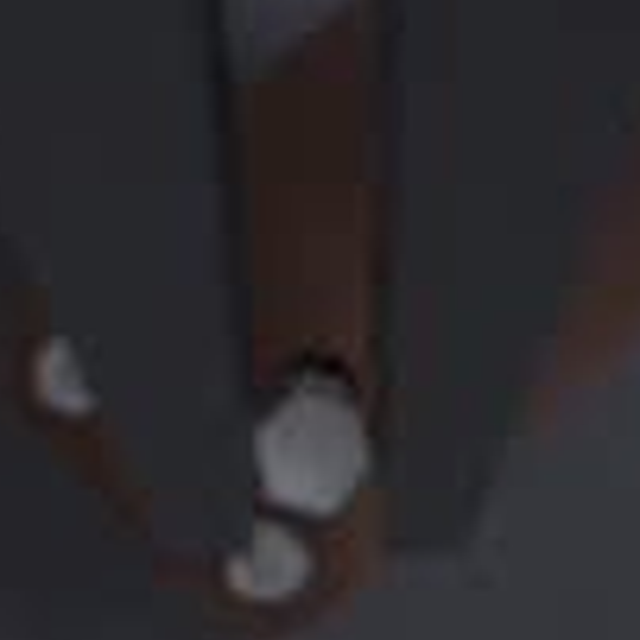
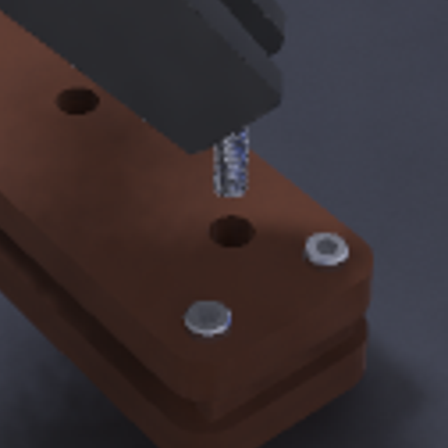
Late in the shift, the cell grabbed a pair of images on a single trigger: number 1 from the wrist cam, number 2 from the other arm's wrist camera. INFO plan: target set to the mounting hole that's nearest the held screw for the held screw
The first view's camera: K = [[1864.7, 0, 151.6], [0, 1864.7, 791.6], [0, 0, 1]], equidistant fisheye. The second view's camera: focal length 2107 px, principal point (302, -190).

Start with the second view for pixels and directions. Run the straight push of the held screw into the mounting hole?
Yes. It's lined up and straight, so guide it straight in.
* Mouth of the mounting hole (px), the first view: (317, 392)
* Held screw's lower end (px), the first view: (312, 402)
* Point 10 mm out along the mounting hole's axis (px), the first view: (319, 414)
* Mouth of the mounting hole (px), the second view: (231, 231)
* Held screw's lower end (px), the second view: (230, 187)
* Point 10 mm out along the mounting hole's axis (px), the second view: (234, 165)
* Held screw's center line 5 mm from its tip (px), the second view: (231, 153)
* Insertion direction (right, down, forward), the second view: [-0.04, 0.86, 0.51]
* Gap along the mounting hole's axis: 7.0 mm
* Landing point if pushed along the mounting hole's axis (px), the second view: (228, 233)
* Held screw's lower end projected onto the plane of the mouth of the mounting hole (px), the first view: (312, 387)
